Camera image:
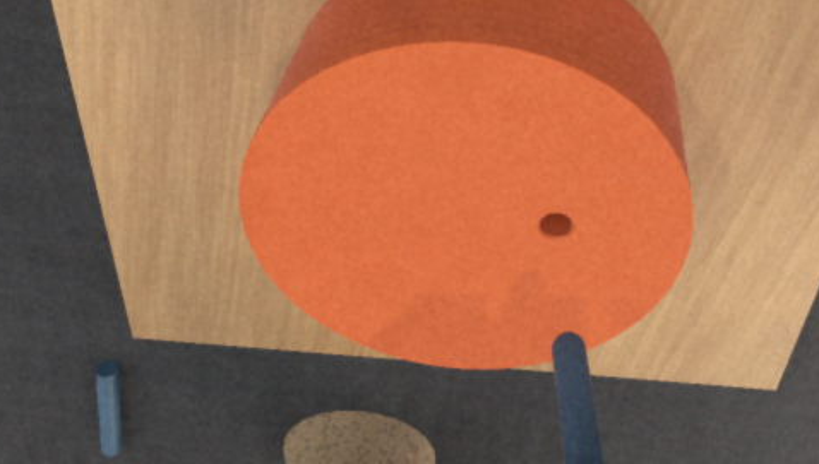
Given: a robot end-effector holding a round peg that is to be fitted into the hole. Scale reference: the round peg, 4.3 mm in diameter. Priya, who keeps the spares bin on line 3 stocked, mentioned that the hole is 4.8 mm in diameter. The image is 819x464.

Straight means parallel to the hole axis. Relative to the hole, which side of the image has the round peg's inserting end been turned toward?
Left

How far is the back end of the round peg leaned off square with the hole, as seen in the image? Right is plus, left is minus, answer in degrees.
8°

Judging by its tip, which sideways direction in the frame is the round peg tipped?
Left

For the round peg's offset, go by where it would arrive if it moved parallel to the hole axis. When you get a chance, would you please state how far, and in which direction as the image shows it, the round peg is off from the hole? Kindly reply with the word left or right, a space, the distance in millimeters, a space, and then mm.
right 1.8 mm

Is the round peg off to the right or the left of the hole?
It's off to the right.

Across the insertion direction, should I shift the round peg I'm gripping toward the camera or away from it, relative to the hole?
I should shift it toward the camera.

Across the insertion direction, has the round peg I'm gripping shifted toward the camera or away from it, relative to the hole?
It has shifted away from the camera.

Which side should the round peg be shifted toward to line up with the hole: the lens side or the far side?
the lens side
